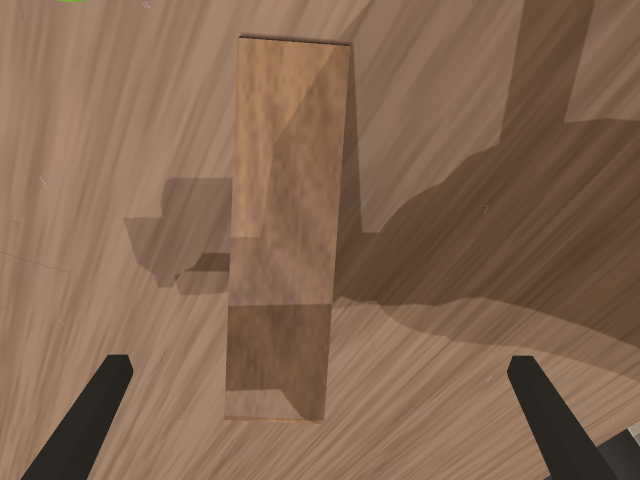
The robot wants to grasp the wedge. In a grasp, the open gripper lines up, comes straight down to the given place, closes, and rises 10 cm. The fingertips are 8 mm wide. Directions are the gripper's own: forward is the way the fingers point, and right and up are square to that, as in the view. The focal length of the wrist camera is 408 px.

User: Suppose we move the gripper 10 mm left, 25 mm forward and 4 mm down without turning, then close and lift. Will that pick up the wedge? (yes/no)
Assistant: yes
